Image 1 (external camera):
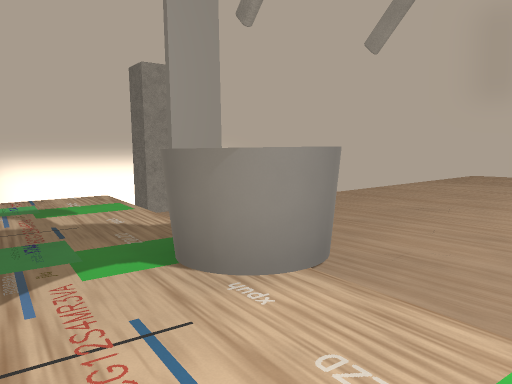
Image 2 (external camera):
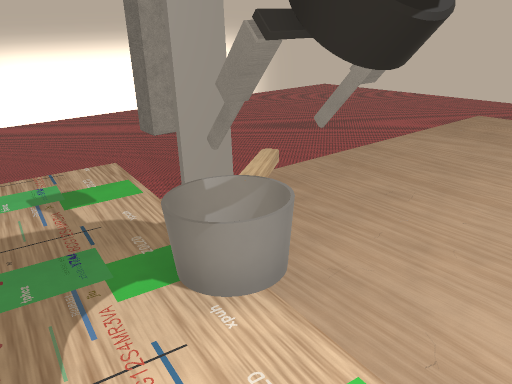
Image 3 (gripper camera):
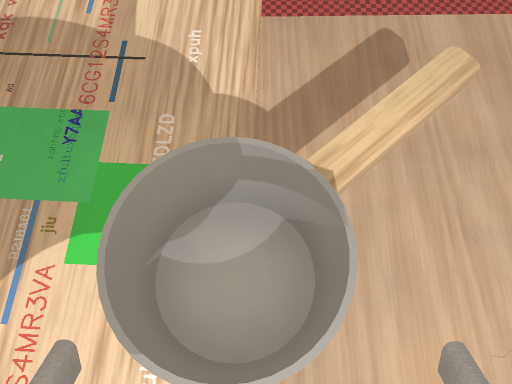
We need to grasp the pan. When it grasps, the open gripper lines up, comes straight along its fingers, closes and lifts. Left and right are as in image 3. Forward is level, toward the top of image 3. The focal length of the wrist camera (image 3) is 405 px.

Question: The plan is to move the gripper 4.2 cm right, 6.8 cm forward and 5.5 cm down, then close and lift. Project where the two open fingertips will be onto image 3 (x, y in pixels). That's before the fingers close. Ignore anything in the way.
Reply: [245, 195] and [454, 195]

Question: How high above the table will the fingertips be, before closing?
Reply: 7.7 cm

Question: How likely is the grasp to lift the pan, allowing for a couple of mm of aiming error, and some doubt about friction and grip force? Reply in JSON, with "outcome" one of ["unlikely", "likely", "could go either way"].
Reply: {"outcome": "unlikely"}

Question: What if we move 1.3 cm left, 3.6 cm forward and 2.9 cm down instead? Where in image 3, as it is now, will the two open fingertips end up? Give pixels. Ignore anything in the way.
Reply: [92, 249] and [352, 249]

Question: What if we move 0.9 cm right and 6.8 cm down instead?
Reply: [166, 356] and [392, 357]
